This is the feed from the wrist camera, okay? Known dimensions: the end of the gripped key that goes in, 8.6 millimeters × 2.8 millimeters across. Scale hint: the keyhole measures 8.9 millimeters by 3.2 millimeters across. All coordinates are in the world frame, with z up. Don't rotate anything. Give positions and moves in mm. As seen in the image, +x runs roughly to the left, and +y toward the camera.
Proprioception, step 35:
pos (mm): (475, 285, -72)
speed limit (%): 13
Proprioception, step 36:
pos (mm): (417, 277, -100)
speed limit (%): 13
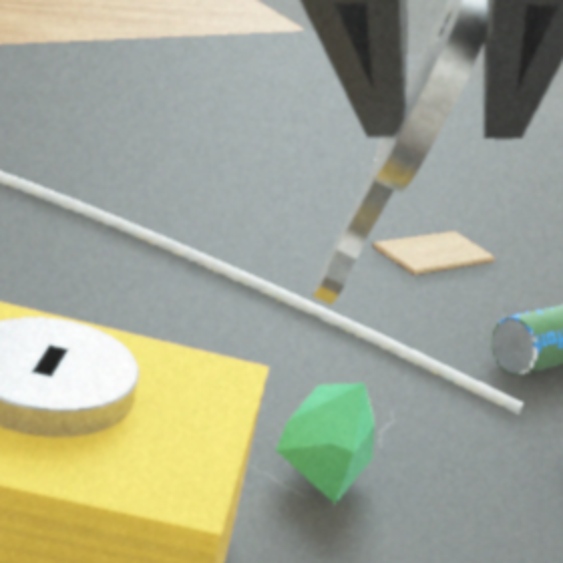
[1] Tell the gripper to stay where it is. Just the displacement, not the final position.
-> (0, 0, 0)

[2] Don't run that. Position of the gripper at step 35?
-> (475, 285, -72)

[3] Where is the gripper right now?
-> (417, 277, -100)
